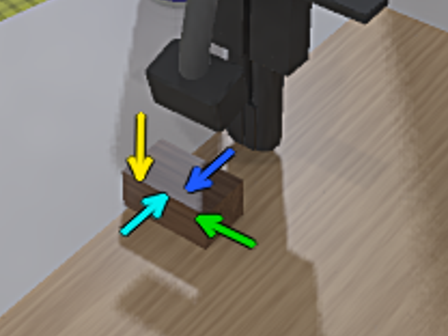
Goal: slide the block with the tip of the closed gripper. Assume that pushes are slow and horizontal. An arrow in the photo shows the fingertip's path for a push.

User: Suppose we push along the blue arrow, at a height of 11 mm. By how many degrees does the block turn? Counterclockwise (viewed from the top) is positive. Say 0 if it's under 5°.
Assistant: 0
